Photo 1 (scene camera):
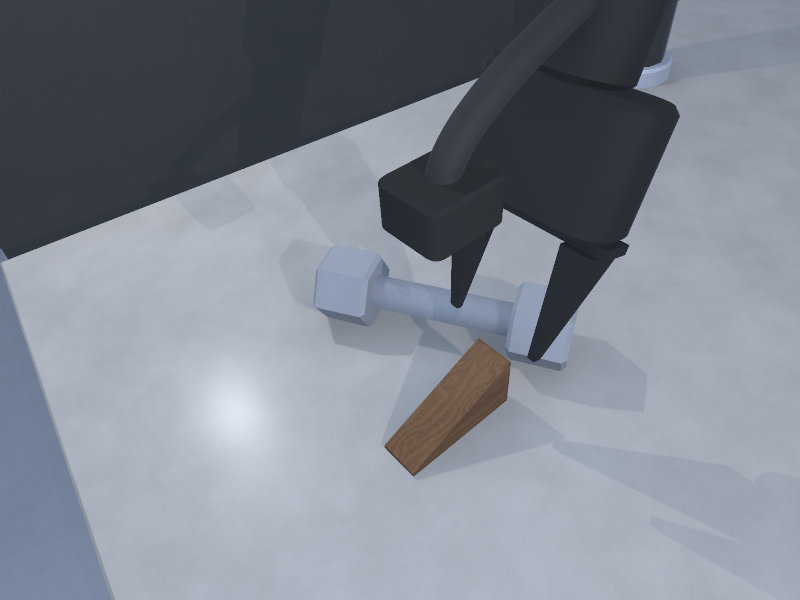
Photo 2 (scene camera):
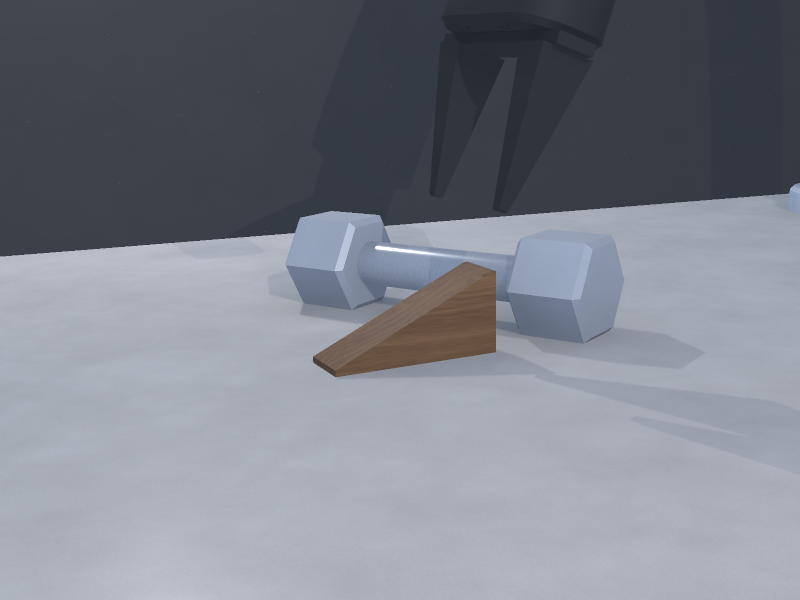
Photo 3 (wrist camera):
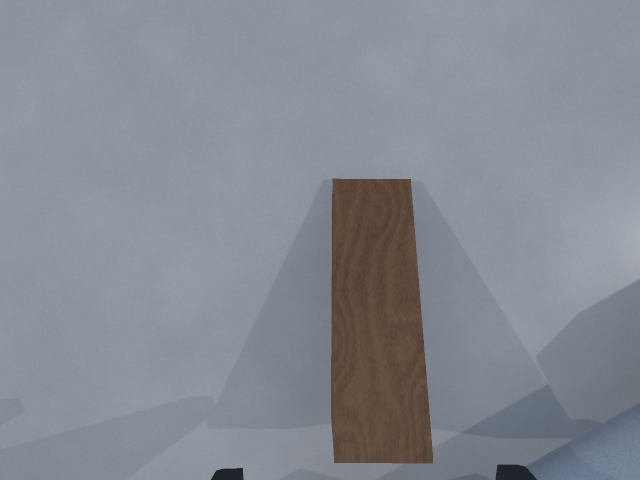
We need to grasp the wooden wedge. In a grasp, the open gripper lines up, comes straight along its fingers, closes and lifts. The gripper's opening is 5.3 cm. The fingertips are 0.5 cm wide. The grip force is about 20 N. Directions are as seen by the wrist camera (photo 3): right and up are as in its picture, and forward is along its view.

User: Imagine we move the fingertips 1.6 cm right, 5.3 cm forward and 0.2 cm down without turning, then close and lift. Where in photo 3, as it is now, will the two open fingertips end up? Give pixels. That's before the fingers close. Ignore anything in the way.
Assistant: (321, 401) and (489, 399)

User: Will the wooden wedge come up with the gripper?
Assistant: Yes.
